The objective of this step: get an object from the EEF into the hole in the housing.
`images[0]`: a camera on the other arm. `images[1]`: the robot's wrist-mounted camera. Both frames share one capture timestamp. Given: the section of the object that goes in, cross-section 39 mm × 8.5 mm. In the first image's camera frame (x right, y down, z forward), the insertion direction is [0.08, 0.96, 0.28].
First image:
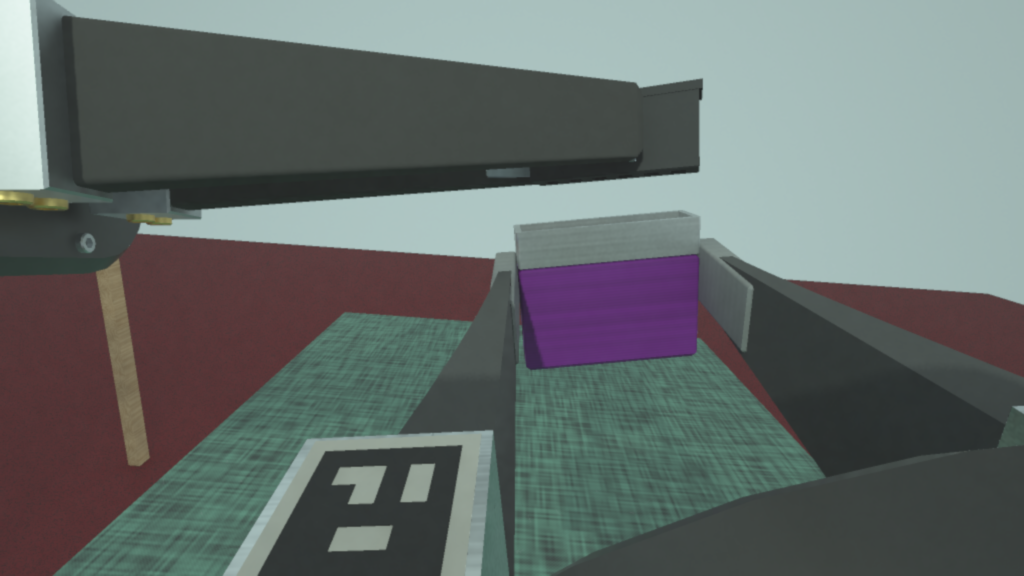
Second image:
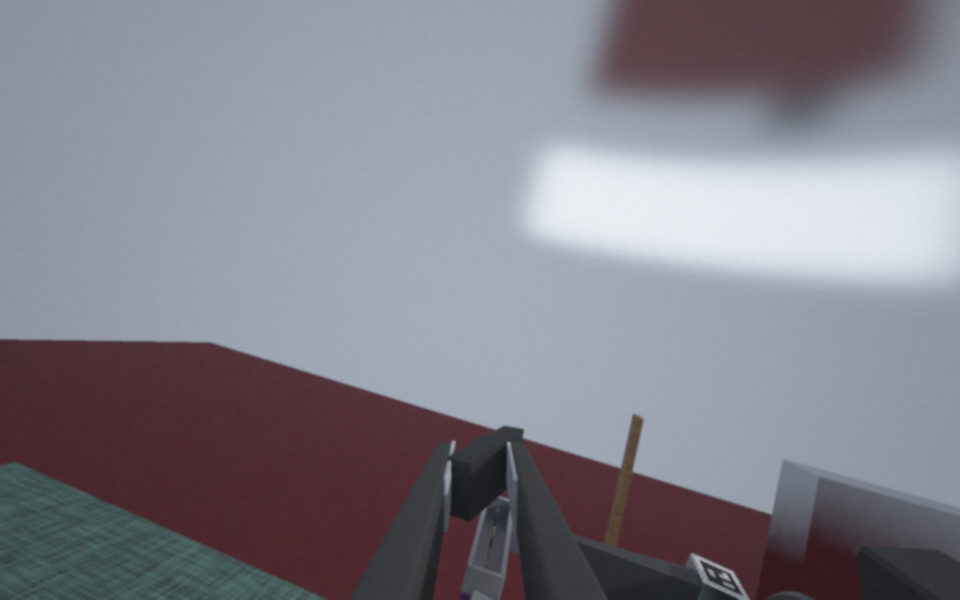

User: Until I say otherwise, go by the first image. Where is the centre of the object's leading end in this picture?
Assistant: [612, 177]

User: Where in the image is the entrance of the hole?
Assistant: [603, 220]

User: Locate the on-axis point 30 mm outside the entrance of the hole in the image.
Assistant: [599, 85]

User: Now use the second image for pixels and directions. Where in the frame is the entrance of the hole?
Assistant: [494, 528]

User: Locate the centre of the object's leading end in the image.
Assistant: [489, 494]

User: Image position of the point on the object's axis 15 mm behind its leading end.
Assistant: [489, 452]

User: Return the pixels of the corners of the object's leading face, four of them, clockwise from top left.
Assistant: [447, 515], [503, 472], [522, 476], [470, 522]

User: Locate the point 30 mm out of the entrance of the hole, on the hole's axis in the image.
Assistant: [515, 448]

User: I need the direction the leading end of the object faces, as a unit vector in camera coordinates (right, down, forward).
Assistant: [-0.01, 1.00, -0.02]

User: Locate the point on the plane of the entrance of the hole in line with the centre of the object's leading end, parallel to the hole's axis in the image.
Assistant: [482, 518]

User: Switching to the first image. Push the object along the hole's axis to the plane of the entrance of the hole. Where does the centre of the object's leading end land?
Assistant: [613, 216]

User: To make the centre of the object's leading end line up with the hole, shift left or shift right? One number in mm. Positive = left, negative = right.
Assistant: 2.4

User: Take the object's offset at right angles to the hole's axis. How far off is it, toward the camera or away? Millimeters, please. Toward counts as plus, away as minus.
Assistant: -5.5 mm

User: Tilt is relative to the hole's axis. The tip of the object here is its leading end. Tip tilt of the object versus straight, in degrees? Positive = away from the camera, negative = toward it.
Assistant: -13.9°

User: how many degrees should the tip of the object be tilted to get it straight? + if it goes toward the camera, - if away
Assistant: -13.9°

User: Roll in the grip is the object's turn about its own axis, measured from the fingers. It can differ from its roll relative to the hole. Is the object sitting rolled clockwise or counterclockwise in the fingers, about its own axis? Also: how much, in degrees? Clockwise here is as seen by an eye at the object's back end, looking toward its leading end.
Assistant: Clockwise, 30.2°

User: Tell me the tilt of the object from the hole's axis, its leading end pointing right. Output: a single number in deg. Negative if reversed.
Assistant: -0.4

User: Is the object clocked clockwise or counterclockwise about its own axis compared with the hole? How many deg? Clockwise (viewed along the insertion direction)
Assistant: Clockwise, 22.0°
